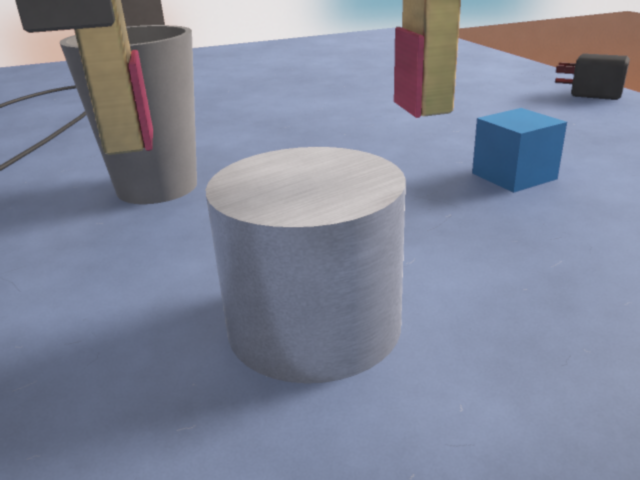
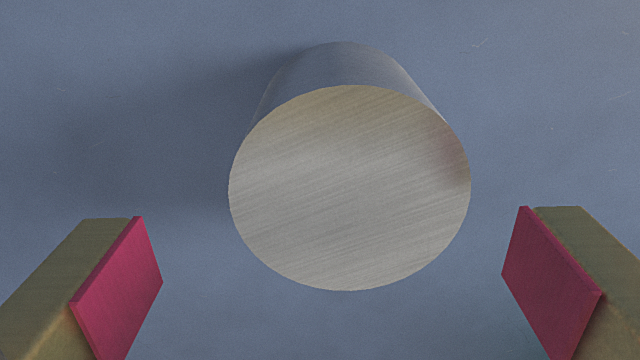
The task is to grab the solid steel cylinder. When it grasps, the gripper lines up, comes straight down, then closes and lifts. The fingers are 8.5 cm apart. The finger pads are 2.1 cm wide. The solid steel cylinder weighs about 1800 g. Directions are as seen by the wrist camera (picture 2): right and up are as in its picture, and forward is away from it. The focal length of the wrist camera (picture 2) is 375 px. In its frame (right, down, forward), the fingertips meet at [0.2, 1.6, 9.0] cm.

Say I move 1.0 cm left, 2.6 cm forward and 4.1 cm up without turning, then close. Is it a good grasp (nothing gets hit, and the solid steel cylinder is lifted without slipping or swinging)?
No

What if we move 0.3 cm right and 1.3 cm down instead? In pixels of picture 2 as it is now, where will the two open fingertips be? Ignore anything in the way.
[165, 304] and [520, 296]

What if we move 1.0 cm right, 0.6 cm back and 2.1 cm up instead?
[184, 162] and [567, 151]
